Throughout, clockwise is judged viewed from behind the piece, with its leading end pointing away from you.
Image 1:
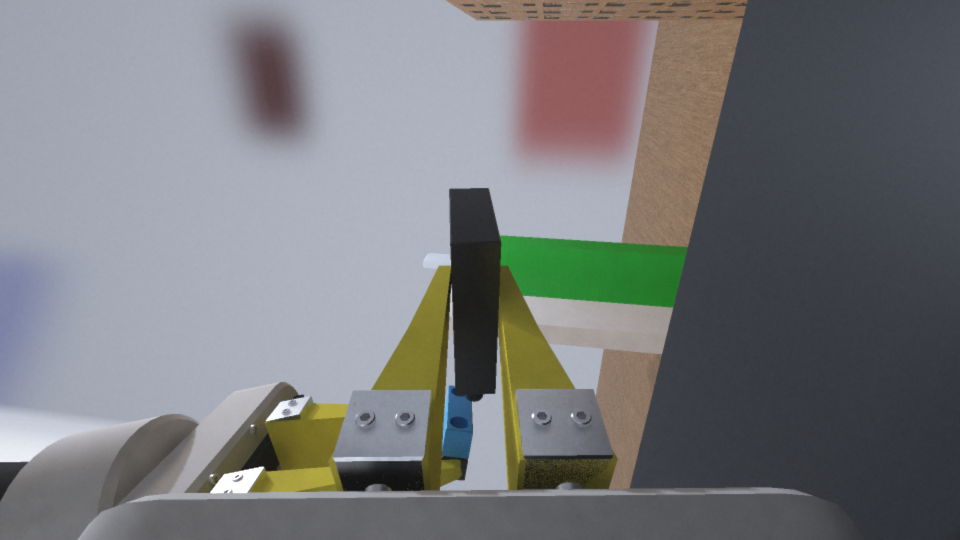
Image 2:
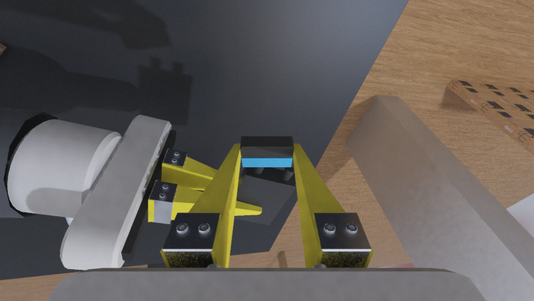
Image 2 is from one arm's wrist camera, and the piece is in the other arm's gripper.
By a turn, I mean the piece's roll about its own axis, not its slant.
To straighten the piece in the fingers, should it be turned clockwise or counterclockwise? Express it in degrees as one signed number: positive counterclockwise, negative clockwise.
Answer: -3
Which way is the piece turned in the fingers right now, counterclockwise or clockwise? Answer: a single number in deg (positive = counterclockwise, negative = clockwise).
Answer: 3
